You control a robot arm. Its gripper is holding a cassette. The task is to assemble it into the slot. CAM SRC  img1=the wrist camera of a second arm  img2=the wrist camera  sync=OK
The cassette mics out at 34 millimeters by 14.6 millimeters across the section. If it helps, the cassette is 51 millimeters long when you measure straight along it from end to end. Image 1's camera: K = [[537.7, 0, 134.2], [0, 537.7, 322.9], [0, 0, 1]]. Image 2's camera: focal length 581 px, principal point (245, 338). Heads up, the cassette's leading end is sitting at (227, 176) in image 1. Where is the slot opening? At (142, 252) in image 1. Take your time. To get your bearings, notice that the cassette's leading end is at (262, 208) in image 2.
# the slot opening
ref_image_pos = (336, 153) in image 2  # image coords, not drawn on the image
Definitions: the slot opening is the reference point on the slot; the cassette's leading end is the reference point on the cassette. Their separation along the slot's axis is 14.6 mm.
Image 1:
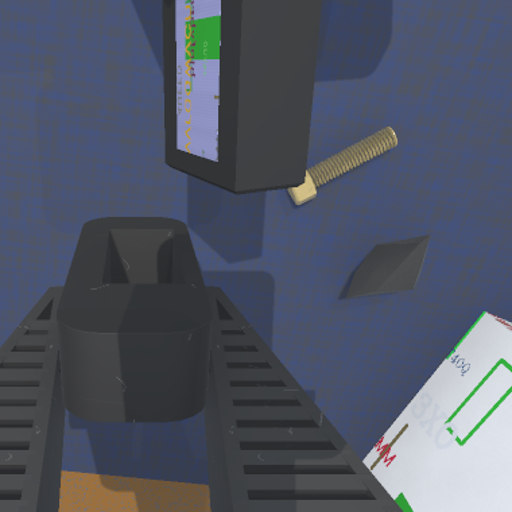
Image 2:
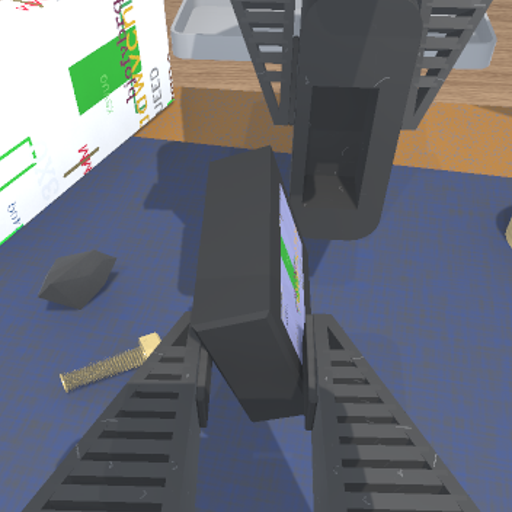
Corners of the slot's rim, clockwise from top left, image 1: (109, 229), (173, 229), (185, 283), (101, 283)
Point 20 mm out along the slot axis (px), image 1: (143, 154)
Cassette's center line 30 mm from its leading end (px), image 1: (232, 12)
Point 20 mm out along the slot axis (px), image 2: (338, 203)
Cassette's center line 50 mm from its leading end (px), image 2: (259, 374)
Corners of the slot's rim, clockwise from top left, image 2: (312, 85), (379, 88), (357, 209), (301, 207)
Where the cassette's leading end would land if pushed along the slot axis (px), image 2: (265, 173)
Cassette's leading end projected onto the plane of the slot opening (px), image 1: (222, 242)
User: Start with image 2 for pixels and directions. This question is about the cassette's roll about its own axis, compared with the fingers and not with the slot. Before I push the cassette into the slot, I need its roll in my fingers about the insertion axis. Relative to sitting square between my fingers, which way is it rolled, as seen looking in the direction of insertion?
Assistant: Counterclockwise
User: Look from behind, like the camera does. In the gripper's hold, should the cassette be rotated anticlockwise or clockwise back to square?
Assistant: It should be rotated clockwise by 19 degrees.
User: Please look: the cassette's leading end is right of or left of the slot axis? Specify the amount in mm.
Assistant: Left, 18.2 mm
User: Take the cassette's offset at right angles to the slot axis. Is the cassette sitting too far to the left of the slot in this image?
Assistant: Yes
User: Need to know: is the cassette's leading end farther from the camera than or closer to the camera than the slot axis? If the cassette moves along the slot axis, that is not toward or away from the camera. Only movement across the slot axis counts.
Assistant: Farther
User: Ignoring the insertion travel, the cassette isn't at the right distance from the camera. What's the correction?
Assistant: Bring it closer to the camera.
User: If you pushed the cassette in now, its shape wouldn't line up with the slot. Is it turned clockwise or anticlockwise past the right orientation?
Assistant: It's turned anticlockwise past it.
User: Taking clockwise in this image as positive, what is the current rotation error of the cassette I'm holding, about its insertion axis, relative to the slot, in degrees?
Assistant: -19°
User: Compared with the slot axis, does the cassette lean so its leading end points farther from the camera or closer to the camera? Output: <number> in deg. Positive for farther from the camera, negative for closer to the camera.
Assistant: 0
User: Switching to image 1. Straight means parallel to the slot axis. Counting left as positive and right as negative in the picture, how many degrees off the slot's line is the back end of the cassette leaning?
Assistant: 3°
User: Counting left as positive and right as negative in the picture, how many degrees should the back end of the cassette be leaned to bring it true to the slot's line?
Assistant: -3°
